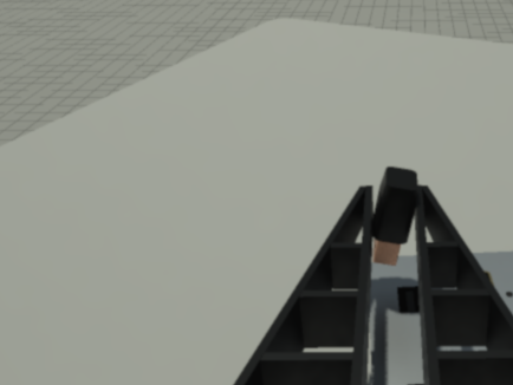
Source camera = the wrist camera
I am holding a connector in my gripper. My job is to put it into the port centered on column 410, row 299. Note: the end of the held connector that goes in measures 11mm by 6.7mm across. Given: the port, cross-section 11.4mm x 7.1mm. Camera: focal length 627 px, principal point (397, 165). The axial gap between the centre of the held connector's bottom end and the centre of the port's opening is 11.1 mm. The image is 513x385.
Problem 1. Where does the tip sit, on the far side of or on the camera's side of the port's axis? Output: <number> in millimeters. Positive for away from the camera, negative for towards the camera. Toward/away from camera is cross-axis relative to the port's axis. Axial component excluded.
7

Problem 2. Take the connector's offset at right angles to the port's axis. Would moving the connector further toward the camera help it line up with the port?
Yes

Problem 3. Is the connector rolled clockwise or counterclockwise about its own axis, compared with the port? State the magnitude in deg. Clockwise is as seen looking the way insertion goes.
Clockwise, 3.1°

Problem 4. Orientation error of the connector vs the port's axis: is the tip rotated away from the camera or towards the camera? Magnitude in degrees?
Towards, 1.5°

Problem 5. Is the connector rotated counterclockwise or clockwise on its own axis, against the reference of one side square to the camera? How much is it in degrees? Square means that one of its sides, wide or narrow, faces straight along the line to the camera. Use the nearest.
Counterclockwise, 7.1°

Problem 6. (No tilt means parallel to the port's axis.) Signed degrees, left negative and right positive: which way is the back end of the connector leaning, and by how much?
+11.5°

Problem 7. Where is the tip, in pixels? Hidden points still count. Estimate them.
(384, 253)

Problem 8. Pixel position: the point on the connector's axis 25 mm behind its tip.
(401, 178)

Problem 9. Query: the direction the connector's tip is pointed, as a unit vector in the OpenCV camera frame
[-0.20, 0.87, 0.45]

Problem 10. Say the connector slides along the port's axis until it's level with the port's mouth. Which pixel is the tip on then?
(384, 283)

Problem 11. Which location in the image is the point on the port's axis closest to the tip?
(410, 268)
